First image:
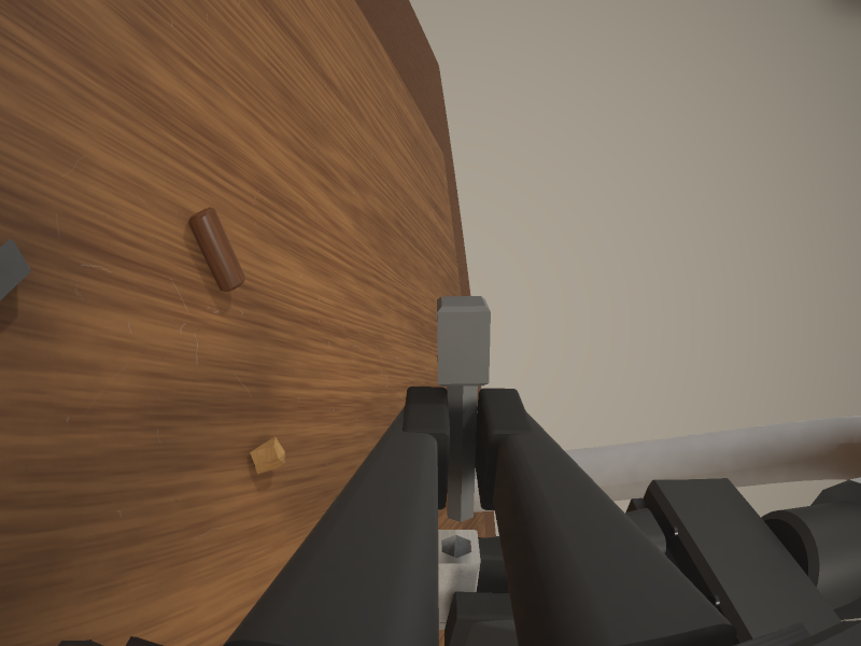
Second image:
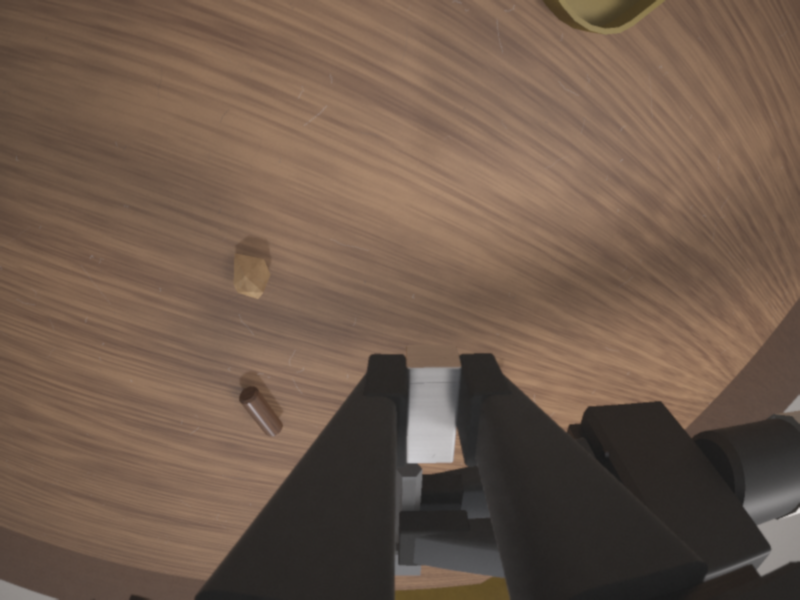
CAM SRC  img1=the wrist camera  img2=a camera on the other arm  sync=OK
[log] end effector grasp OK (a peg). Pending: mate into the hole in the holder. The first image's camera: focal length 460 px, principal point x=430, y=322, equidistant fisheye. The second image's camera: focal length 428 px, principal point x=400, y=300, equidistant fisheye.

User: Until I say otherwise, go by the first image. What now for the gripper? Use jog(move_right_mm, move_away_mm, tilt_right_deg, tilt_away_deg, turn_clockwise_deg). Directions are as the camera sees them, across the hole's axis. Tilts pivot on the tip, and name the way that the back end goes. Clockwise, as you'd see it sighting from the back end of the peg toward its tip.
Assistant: jog(-0.2, -5.6, 3, 0, 0)
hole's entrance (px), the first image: x=456, y=546
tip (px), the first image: x=460, y=512
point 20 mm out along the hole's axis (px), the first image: x=461, y=488
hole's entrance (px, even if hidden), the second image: x=428, y=448
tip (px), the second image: x=409, y=468
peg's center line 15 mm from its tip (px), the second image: x=408, y=499
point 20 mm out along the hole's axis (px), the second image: x=426, y=494
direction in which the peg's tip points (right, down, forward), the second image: [0.01, -0.91, -0.41]
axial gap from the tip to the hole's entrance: 7 mm
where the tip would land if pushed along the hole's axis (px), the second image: x=409, y=450
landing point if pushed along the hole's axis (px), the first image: x=458, y=532
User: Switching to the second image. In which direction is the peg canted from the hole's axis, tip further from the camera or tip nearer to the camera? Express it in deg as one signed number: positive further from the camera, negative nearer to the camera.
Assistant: -3
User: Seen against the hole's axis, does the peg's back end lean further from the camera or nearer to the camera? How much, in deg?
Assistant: further, 3°
